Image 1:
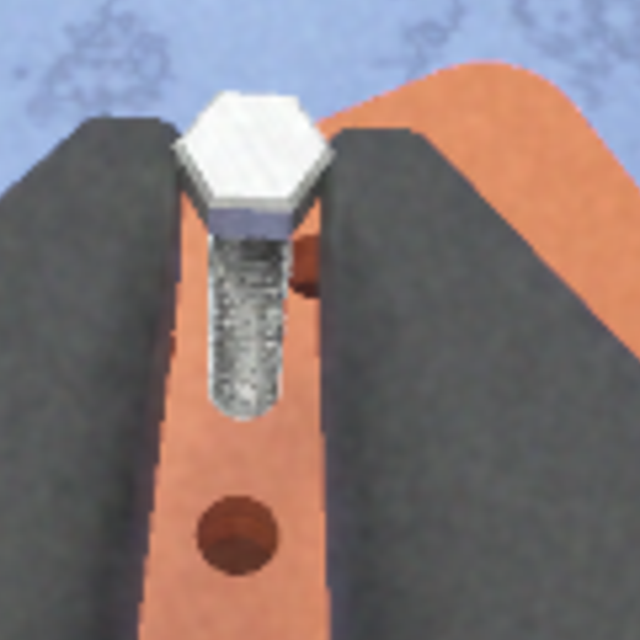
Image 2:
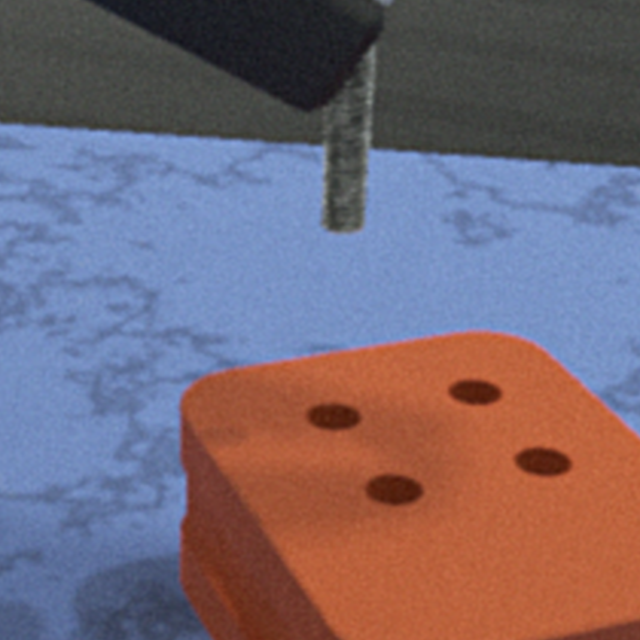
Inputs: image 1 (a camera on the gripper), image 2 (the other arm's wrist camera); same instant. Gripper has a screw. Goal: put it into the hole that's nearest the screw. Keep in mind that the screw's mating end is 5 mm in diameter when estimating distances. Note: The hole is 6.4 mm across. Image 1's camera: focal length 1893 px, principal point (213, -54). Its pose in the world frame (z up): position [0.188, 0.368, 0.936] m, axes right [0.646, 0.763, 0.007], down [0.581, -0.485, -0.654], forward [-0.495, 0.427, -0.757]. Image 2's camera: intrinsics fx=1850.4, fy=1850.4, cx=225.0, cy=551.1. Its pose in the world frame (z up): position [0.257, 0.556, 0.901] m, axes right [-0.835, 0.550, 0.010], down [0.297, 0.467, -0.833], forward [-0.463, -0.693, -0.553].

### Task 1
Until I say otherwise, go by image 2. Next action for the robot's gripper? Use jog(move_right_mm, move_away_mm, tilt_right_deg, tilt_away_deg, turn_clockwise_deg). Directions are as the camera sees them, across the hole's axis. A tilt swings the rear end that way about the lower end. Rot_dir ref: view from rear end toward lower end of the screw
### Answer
jog(0.0, 0.0, 0, 0, 0)

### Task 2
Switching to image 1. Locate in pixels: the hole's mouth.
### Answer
(237, 535)

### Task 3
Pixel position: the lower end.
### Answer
(243, 388)

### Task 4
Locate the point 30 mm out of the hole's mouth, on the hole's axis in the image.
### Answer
(245, 339)

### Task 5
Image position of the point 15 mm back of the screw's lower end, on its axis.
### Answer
(248, 270)

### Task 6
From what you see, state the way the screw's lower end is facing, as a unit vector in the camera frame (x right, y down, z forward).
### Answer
[-0.01, 0.65, 0.76]

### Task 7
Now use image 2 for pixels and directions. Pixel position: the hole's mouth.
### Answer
(333, 416)

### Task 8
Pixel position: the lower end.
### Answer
(342, 226)

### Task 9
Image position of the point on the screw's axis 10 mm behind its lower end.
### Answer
(347, 137)

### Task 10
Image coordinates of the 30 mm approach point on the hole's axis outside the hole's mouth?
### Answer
(345, 168)

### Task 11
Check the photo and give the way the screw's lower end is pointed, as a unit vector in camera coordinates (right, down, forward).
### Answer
[-0.01, 0.83, 0.55]

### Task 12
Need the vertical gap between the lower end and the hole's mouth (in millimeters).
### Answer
23.4

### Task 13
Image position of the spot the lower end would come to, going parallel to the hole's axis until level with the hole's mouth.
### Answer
(333, 416)

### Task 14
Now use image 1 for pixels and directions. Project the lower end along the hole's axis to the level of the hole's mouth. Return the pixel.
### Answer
(237, 535)
